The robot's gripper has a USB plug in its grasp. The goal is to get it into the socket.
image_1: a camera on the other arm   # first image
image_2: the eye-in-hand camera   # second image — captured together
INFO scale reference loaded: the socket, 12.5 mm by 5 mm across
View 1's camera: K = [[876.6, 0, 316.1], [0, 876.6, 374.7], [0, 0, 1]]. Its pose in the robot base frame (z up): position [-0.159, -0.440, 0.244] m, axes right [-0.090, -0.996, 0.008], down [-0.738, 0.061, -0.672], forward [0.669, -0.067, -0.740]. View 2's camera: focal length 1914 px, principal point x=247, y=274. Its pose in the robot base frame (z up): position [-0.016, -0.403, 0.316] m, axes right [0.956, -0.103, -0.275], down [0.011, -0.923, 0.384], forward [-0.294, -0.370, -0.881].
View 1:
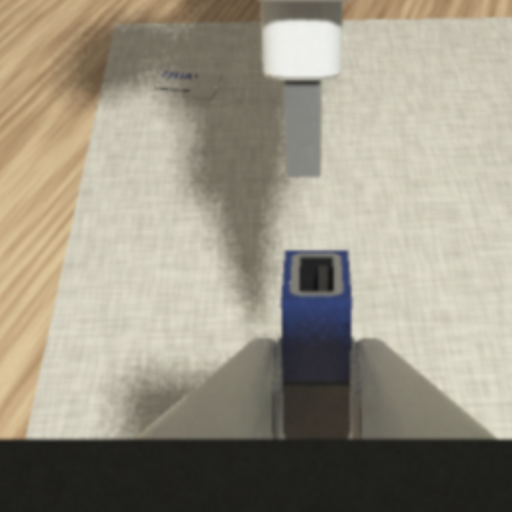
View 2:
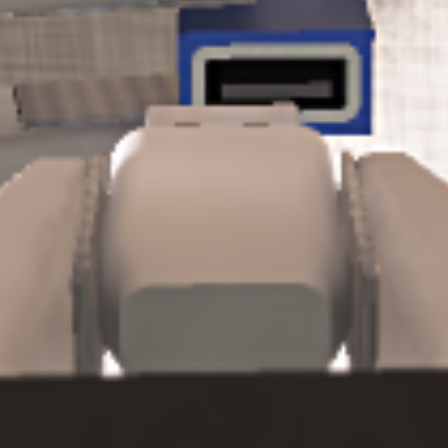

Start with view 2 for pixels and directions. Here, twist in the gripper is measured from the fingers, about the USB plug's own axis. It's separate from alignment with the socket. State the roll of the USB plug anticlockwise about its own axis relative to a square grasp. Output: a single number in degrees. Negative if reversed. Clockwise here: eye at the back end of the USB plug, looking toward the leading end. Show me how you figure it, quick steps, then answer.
Across its leading end, its midline runs from x=146, y=132 to x=297, y=130
Square in the fingers, that would run from x=146, y=132 to x=297, y=130
So it's rolled about 0°
Final answer: 0
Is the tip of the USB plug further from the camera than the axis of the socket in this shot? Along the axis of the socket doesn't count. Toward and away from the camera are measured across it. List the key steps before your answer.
View 2: leading end at x=222, y=131, socket at x=276, y=84
View 1: leading end at x=303, y=162, socket at x=316, y=273
Let g be the gap along the axis, d the offset away from view 2's camera, and s the offset to the right in view 2
s ≈ -4.8 mm
In view 2 it looks 3.3 mm out along the axis: 0.3 g + 0.95 d + 0.05 s = 3.3
In view 1 it looks 14.3 mm out along the axis: 0.91 g + 0.02 d + 0.41 s = 14.3
Solving: g = 17.9 mm, d = -1.9 mm
Final answer: no
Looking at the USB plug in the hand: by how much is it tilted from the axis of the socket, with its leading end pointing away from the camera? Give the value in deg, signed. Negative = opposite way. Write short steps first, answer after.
Leading end at x=222, y=131
30 mm back along its center line: x=224, y=277
If it were straight, that would be at x=224, y=276
The difference has a component of 0.7 px further from the camera
At about 14.04 px/mm, that's 0.7 / 14.04 = 0.0 mm
Its back end leans asin(0.0 / 30) = 0° that way
Final answer: 0
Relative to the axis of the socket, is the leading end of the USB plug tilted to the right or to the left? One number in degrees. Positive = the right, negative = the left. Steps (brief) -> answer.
Leading end at x=222, y=131
30 mm back along its center line: x=224, y=277
If it were straight, that would be at x=224, y=276
The difference has a component of 0.1 px to the left
At about 15.37 px/mm, that's 0.1 / 15.37 = 0.0 mm
Its back end leans asin(0.0 / 30) = 0° that way
Final answer: 0
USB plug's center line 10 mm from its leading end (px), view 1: x=303, y=83
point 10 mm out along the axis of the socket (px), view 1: x=316, y=207
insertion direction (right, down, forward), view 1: [0.00, 0.86, 0.51]
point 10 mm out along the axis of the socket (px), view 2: x=280, y=119
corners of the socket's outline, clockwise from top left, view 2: x=204, y=58, x=347, y=55, x=346, y=109, x=206, y=112
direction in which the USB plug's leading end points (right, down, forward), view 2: [-0.02, -0.39, 0.92]
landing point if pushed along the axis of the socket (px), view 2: x=220, y=67
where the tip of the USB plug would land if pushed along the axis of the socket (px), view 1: x=304, y=287
